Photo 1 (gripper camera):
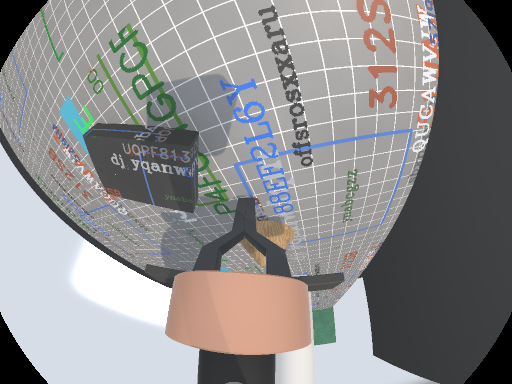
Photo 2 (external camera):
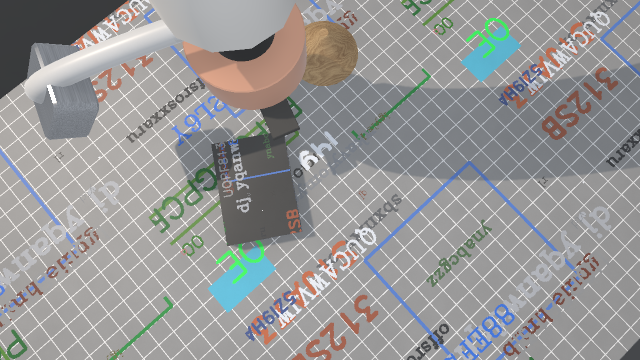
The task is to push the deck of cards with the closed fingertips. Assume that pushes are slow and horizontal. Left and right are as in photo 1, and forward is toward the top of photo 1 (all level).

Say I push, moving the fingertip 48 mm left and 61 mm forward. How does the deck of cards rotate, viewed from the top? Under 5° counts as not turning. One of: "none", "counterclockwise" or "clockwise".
counterclockwise
